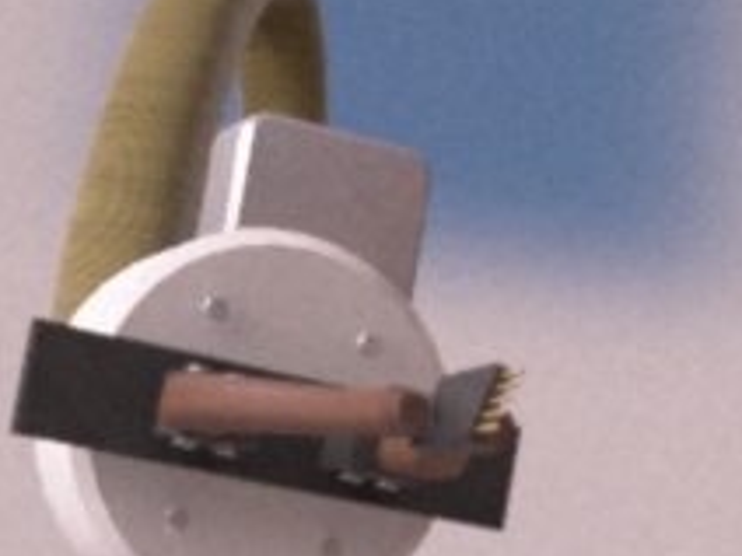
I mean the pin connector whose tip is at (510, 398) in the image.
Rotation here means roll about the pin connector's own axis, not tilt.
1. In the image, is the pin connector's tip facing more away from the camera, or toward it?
Toward

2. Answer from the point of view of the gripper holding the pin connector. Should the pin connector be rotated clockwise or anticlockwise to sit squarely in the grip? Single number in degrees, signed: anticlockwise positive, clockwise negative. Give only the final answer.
-18.8

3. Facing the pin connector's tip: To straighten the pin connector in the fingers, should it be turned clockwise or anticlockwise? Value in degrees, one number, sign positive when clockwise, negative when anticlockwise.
-18.8

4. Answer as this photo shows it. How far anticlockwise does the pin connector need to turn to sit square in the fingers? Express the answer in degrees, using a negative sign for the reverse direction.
18.8

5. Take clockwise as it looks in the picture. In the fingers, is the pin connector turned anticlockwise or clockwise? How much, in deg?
Clockwise, 18.8°
